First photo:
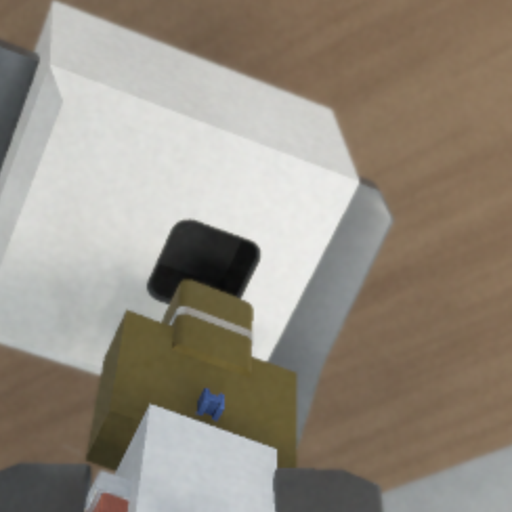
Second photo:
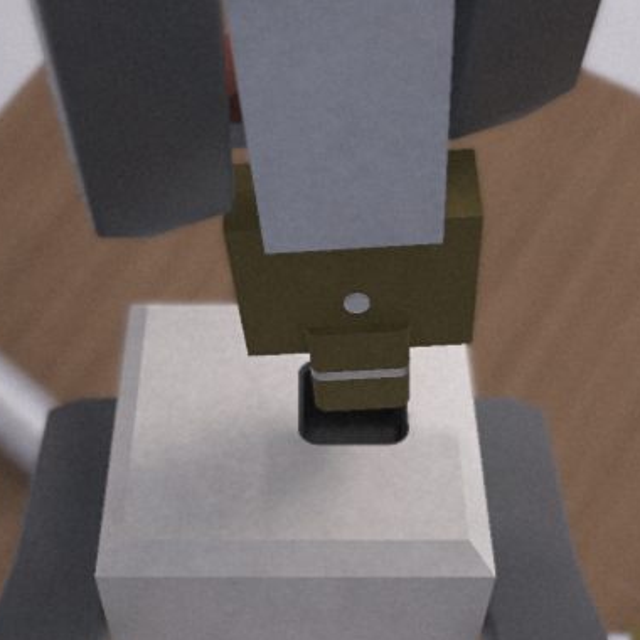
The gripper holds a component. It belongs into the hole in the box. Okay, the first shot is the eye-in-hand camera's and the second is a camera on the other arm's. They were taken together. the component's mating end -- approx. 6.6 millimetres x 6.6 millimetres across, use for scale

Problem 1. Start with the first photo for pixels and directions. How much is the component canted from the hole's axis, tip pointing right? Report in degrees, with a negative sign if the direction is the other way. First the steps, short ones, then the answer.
Tip at (204, 319)
20 mm back along its center line: (190, 474)
If it were straight, that would be at (224, 456)
The difference has a component of 36.0 px left
At about 13.77 px/mm, that's 36.0 / 13.77 = 2.6 mm
Its tail end leans asin(2.6 / 20) = 7° that way, so its tip points right
Answer: 7

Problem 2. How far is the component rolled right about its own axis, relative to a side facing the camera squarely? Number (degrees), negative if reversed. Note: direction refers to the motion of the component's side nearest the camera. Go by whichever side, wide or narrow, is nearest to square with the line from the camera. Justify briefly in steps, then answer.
Across its tip, its midline runs from (168, 305) to (240, 333)
Square to the camera, that would run from (165, 315) to (244, 323)
So it's rolled about 18° right
Answer: 18

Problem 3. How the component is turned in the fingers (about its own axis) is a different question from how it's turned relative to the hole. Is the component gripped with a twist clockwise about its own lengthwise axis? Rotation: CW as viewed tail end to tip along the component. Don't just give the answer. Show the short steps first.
Across its tip, its midline runs from (168, 305) to (240, 333)
Square in the fingers, that would run from (165, 317) to (244, 321)
So it's rolled about 21° clockwise
Answer: yes

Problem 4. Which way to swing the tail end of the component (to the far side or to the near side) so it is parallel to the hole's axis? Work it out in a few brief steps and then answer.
Tip at (204, 319)
20 mm back along its center line: (190, 474)
If it were straight, that would be at (224, 456)
The difference has a component of 14.6 px to the far side
At about 11.19 px/mm, that's 14.6 / 11.19 = 1.3 mm
Its tail end leans asin(1.3 / 20) = 4° that way, so its tip points to the near side
Answer: near side

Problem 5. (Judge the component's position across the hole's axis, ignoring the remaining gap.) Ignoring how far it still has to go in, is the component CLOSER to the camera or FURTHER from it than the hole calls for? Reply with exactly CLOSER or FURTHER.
FURTHER

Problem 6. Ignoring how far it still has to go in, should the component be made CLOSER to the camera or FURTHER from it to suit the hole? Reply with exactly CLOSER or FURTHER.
CLOSER
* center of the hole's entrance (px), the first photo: (203, 270)
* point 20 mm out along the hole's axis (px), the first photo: (222, 395)
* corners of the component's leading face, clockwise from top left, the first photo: (182, 274), (256, 303), (225, 362), (153, 335)
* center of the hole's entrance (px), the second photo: (352, 401)
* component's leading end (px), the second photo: (361, 371)
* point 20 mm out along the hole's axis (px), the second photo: (364, 204)
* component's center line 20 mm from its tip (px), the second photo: (350, 182)
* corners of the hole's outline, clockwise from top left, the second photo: (302, 363), (399, 363), (405, 441), (303, 441)
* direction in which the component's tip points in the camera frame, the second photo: [0.08, 0.54, 0.84]
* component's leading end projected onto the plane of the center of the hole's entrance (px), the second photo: (357, 418)
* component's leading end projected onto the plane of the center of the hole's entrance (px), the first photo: (200, 287)
